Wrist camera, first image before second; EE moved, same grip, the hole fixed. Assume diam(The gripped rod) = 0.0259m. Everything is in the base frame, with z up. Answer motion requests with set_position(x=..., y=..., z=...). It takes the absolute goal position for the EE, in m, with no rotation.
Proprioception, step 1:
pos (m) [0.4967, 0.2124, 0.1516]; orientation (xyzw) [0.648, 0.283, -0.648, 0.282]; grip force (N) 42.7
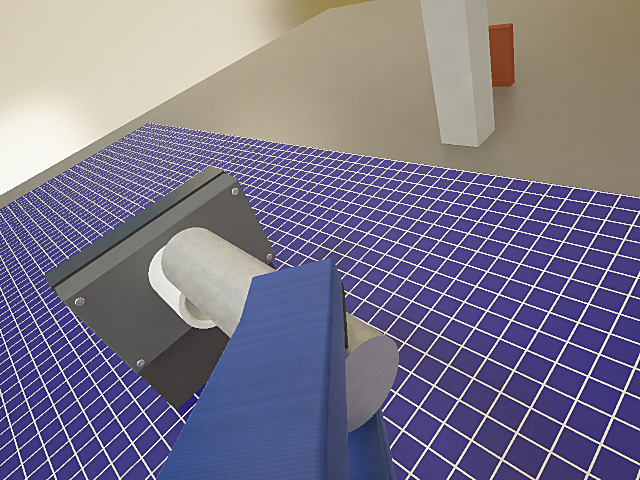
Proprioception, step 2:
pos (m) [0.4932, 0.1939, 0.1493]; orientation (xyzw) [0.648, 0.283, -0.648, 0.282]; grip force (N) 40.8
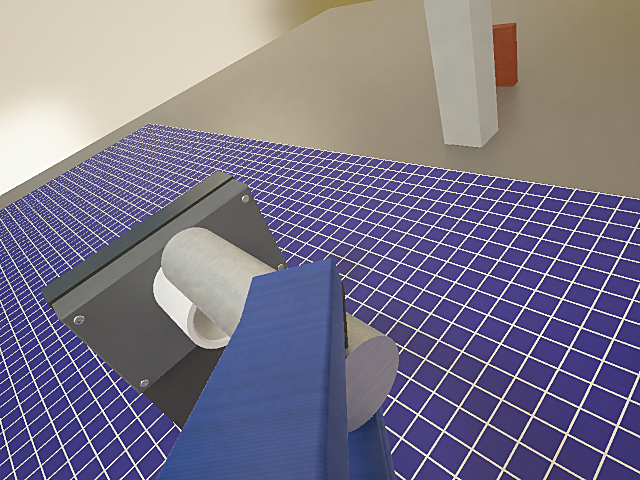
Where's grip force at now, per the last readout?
40.8 N
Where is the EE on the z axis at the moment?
0.1493
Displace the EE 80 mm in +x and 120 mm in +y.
set_position(x=0.5732, y=0.3139, z=0.1493)
